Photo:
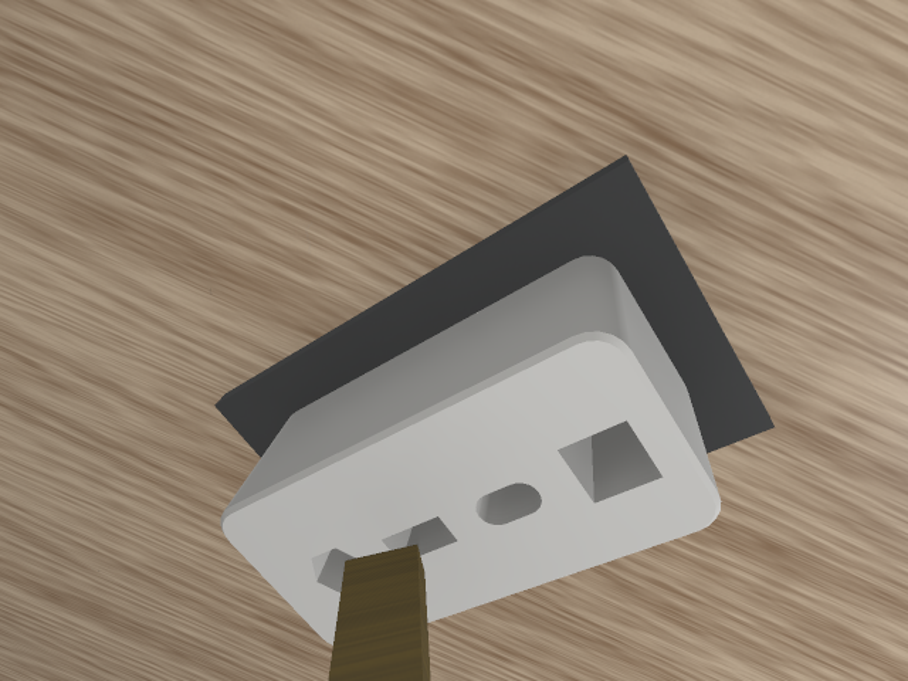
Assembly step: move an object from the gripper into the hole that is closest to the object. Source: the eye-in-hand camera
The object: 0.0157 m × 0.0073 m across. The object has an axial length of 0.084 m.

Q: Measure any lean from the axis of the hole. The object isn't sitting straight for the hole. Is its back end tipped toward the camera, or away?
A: Toward
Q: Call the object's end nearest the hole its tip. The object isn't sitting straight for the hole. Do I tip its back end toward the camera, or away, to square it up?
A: Away
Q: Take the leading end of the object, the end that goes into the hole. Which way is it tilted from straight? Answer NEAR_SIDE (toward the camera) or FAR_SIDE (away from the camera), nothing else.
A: FAR_SIDE
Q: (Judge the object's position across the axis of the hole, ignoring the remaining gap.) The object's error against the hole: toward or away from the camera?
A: Toward
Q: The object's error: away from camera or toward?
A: Toward the camera.
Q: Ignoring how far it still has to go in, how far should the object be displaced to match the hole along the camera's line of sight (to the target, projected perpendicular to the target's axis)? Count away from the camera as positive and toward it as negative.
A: +1.8 mm
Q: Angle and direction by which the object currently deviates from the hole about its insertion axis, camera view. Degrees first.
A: 22° clockwise
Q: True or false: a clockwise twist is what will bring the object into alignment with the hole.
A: False
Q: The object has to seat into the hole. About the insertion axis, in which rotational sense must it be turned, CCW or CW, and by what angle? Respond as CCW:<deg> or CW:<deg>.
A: CCW:22
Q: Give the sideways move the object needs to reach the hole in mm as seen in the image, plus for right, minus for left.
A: +5.6 mm
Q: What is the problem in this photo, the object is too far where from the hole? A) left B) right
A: A
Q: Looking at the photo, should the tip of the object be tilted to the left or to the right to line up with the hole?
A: To the right.
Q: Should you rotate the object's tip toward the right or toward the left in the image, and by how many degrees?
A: Toward the right, 10°
